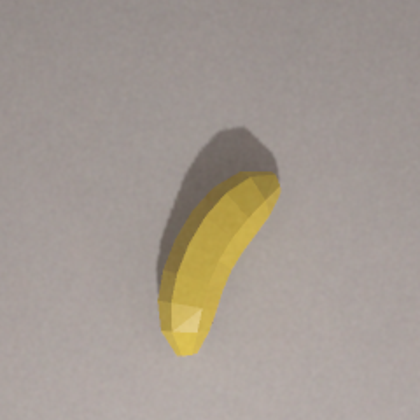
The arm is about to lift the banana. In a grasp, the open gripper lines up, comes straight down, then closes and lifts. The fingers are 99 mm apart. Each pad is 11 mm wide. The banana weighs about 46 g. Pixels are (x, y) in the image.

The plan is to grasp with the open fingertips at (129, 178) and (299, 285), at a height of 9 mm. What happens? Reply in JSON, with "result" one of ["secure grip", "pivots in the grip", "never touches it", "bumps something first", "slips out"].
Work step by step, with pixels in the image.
Way in: clear.
The fingers overlap it by 18 mm from their tips.
Width at the pads: 31 mm
Once gripped, the pads press on it head-on.
Weight: about 46 g
Center of mass: (209, 258), 13 mm horizontally from the middle of where it's gripped
The pads can hold that.
Answer: {"result": "secure grip"}
